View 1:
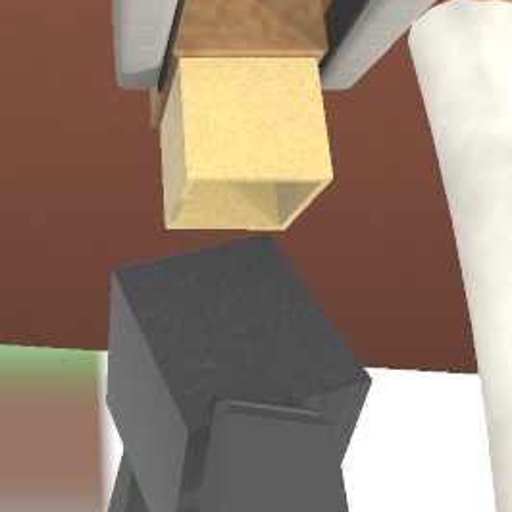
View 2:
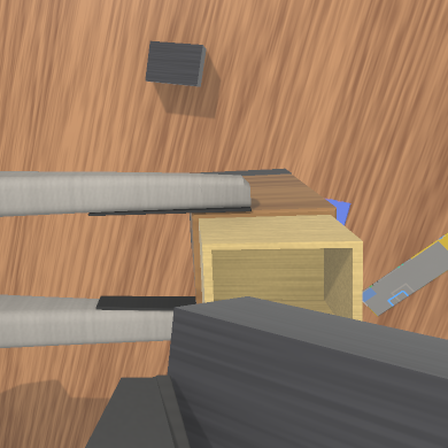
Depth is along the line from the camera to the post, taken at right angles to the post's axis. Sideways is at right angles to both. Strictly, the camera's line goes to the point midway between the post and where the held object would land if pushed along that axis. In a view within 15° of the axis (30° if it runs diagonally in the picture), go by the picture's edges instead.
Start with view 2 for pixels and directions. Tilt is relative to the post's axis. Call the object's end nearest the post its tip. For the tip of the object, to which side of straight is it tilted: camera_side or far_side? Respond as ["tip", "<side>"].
["tip", "far_side"]
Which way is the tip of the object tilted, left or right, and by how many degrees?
Right, 19 degrees
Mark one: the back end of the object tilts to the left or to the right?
left
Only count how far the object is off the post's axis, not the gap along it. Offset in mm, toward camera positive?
-11.4 mm
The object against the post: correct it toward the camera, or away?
toward the camera
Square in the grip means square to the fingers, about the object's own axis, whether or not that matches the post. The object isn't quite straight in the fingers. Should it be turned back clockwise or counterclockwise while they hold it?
It should be turned back counterclockwise, 10 degrees.
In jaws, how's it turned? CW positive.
+10°
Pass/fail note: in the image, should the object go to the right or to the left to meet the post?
To the left
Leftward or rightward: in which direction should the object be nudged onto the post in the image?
Leftward
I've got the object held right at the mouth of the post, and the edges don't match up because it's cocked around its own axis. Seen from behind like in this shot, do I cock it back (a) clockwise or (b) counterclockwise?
b
